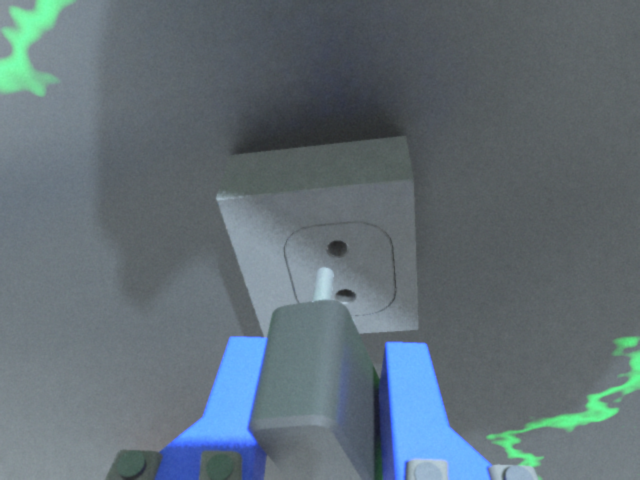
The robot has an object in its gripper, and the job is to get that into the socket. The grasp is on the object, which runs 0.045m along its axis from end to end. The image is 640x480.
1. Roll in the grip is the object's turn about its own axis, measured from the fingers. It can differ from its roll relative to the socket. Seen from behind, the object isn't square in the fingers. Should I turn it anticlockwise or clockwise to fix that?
clockwise
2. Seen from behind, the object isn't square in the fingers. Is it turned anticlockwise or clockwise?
anticlockwise
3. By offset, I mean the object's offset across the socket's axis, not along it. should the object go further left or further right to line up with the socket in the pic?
further right
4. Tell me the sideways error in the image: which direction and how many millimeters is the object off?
Left, 1.2 mm
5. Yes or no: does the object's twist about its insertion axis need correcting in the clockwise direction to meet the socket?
Yes
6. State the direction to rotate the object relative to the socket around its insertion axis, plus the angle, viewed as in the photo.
clockwise, 11°
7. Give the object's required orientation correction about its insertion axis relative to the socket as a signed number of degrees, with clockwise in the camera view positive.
11°
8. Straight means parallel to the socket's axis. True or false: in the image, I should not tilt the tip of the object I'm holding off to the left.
False
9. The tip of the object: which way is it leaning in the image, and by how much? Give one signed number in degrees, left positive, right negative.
-4°
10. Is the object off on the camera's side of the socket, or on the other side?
the camera's side
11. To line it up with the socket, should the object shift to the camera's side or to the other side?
the other side
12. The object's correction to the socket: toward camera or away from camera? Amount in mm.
Away from camera, 4.4 mm.
